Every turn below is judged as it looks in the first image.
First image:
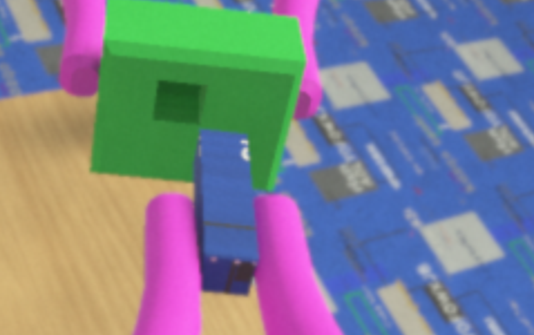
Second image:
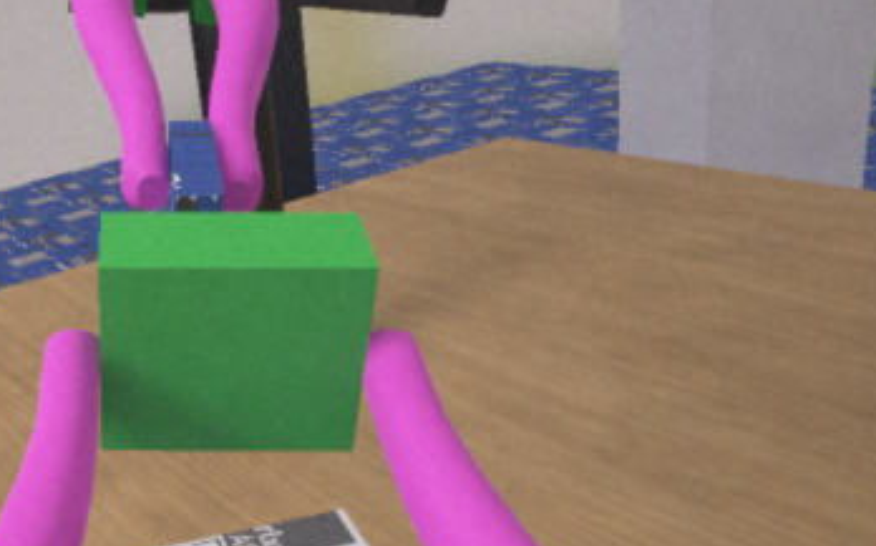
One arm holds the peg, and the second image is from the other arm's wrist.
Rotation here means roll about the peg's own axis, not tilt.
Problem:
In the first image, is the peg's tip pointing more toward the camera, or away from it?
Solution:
away
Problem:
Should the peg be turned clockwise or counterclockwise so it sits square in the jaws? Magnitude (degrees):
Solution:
6 degrees counterclockwise
